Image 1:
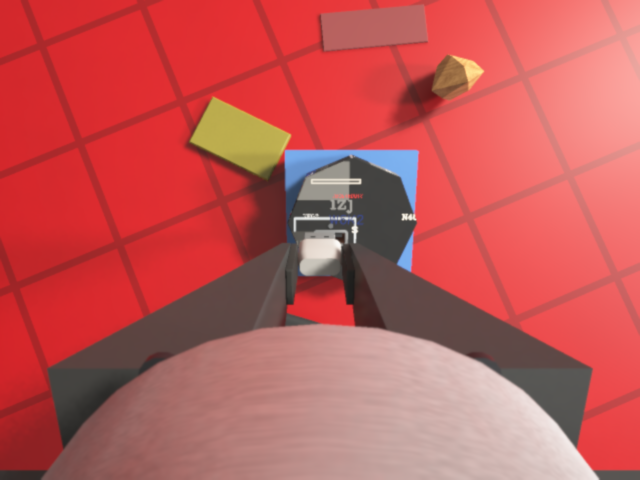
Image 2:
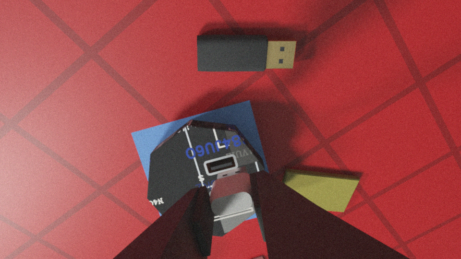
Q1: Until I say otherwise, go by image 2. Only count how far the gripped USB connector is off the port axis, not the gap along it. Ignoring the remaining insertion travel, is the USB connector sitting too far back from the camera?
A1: Yes.
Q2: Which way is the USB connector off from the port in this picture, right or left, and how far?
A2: Right, 5.3 mm
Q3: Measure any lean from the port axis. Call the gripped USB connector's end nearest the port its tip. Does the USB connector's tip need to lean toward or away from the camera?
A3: It needs to lean toward the camera.
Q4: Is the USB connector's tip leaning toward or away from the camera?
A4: It's leaning away from the camera.
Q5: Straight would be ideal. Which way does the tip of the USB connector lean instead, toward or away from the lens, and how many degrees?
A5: Away from the lens, 2°
